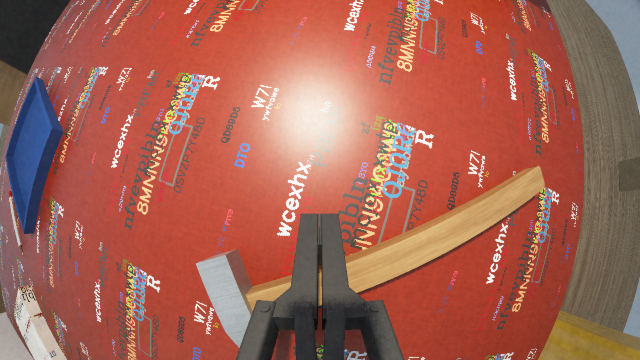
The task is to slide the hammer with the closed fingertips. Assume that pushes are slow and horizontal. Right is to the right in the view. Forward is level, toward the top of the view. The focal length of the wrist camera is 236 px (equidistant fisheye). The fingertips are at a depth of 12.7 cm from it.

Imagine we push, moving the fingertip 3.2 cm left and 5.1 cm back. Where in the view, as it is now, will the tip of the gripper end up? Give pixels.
[265, 308]

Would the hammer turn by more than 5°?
Yes

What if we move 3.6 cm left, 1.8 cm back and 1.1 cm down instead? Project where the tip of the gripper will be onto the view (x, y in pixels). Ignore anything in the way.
[260, 251]

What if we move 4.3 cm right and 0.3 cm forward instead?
[395, 218]
